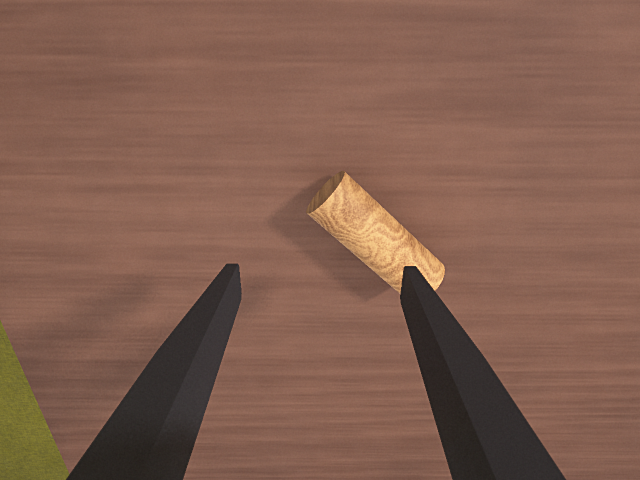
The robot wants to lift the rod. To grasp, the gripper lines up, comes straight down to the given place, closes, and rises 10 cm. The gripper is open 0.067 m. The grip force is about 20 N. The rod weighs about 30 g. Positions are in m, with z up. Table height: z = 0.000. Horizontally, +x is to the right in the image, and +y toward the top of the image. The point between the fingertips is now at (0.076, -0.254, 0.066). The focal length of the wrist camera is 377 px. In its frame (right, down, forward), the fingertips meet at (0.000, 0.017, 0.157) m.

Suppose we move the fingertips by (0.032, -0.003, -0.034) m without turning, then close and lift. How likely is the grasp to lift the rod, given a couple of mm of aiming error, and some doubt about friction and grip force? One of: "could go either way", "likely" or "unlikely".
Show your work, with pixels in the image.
Open fingertips: (317, 249) and (452, 251)
Their height above the table: 0.032 m
Way in: clear.
Between the pads: nothing. They close 0.003 m short of it.
Answer: unlikely

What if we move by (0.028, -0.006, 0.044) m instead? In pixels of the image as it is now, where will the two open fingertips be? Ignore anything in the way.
(303, 368) and (515, 371)

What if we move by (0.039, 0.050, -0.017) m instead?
(334, 151) and (502, 153)
